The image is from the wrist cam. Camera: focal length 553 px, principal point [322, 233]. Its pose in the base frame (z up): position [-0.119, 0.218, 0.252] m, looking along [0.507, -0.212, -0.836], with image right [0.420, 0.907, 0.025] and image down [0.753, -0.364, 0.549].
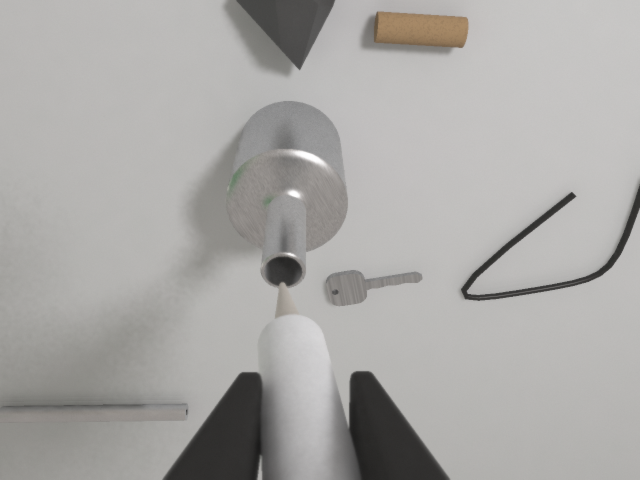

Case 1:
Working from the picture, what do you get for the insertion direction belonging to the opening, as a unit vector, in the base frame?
[0.00, 0.00, -1.00]

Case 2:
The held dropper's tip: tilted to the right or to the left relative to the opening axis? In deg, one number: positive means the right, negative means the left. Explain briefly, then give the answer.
Tip at [282, 285]
50 mm back along its center line: [294, 364]
If it were straight, that would be at [275, 406]
The difference has a component of 16.1 px to the right
At about 3.95 px/mm, that's 16.1 / 3.95 = 4.1 mm
Its tail end leans asin(4.1 / 50) = 5° that way, so its tip points to the left
Final answer: -5

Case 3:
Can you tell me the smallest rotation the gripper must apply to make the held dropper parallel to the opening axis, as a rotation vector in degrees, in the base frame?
[12, 11, 0]

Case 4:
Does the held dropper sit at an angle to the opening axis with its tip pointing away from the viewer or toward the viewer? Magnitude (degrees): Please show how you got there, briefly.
Tip at [282, 285]
50 mm back along its center line: [294, 364]
If it were straight, that would be at [275, 406]
The difference has a component of 36.2 px toward the viewer
At about 2.71 px/mm, that's 36.2 / 2.71 = 13.4 mm
Its tail end leans asin(13.4 / 50) = 16° that way, so its tip points away from the viewer
Final answer: 16° away
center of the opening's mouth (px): [283, 271]
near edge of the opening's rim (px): [284, 256]
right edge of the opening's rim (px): [302, 272]
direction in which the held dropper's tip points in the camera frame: [-0.13, -0.31, 0.94]
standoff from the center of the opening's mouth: 7.5 mm
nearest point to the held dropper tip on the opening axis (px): [282, 285]
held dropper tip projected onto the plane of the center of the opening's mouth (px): [283, 271]
